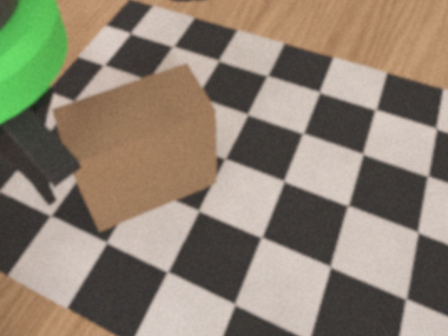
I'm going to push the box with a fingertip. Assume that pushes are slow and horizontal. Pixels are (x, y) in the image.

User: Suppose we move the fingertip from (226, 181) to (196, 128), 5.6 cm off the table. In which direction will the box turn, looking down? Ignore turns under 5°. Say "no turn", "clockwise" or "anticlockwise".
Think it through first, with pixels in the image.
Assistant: In the image, it goes mostly up.
The center of mass is at (142, 149). Projected to the push's height, it's at (139, 138).
The push's line passes right of the center of mass.
Pushing up, right of the center of mass, turns it counterclockwise.
Answer: anticlockwise
